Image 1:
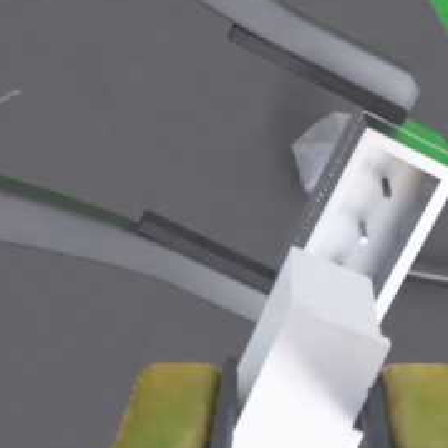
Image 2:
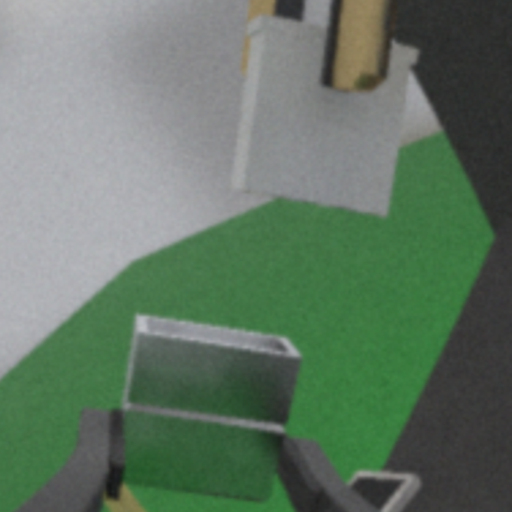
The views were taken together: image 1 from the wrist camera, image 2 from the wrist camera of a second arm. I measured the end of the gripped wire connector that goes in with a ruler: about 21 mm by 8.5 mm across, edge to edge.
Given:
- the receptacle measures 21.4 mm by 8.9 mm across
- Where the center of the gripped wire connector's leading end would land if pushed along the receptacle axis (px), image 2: (278, 352)

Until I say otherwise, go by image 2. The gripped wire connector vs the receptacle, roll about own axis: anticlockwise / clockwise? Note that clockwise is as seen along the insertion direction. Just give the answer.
Anticlockwise
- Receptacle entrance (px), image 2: (216, 335)
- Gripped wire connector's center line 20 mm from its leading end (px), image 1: (287, 423)
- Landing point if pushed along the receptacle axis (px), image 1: (292, 291)

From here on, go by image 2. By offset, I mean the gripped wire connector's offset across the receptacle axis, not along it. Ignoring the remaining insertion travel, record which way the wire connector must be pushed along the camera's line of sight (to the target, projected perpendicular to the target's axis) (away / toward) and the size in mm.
Away, 3.0 mm

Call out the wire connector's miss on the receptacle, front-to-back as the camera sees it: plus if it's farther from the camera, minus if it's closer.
-3.0 mm
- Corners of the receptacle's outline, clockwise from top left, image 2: (145, 317), (279, 339), (291, 353), (147, 331)

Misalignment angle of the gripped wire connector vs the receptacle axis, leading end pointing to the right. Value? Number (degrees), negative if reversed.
+1

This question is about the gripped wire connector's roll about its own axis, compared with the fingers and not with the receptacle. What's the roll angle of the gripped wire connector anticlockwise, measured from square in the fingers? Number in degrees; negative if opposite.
-23
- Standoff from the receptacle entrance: 22.3 mm
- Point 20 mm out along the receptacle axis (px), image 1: (370, 293)
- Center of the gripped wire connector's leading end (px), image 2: (307, 201)
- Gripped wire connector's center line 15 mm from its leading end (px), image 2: (323, 98)
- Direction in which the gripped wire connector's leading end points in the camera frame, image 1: [-0.01, -0.29, 0.96]
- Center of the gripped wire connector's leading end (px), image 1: (289, 353)
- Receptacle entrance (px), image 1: (364, 244)
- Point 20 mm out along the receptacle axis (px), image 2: (240, 203)

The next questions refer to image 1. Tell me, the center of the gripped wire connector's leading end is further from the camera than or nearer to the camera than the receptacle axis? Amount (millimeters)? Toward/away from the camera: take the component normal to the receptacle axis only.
Further, 5.4 mm

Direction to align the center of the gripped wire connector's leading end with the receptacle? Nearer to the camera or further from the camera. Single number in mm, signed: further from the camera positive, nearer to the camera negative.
-5.4

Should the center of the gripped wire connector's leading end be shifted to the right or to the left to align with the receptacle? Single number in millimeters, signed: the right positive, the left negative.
+8.4

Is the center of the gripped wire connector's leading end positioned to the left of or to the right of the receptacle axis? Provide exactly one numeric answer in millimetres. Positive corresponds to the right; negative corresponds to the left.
-8.4
